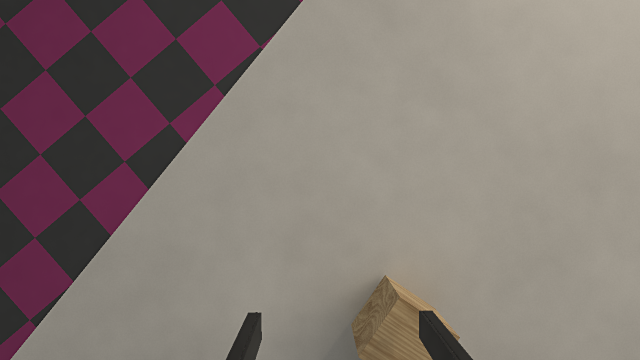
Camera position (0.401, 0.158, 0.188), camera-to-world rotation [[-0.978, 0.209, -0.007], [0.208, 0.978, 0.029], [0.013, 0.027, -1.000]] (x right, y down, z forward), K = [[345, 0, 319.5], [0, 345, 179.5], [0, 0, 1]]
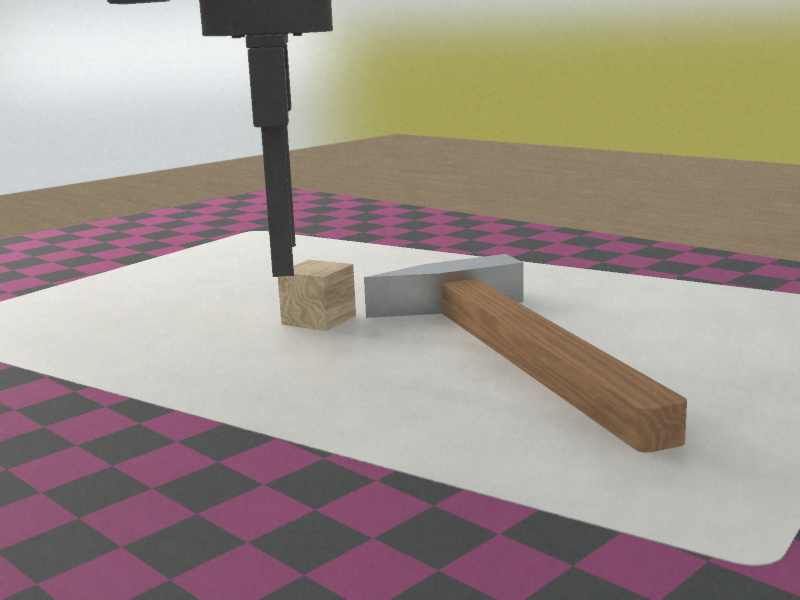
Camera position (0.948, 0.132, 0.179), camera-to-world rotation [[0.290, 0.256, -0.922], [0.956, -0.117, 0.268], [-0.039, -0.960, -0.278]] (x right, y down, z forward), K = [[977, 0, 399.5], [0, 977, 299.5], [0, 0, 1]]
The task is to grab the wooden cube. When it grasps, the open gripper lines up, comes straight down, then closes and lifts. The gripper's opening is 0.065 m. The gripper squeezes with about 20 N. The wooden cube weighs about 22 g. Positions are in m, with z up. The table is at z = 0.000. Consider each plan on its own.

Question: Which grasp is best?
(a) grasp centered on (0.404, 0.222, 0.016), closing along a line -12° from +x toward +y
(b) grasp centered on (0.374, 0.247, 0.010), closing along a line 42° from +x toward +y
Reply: (b)
